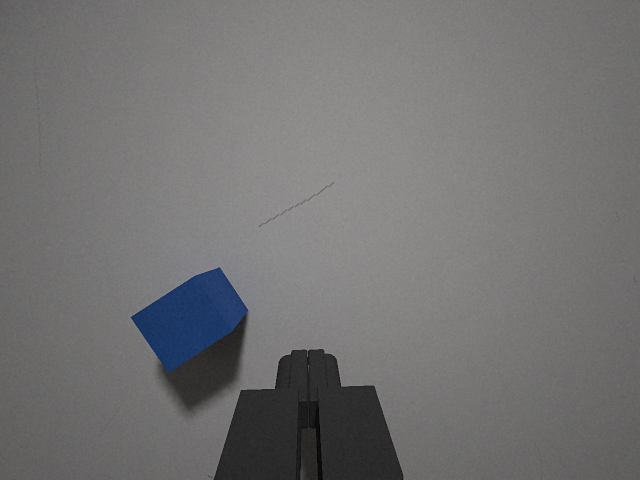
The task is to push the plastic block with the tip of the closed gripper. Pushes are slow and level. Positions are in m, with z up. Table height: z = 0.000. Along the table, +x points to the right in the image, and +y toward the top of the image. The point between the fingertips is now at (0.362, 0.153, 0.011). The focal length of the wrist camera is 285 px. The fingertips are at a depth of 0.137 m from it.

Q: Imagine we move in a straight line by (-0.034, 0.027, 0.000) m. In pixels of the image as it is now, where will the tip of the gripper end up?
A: (236, 305)

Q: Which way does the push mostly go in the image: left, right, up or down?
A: left

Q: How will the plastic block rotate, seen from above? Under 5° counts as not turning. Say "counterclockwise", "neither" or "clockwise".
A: counterclockwise
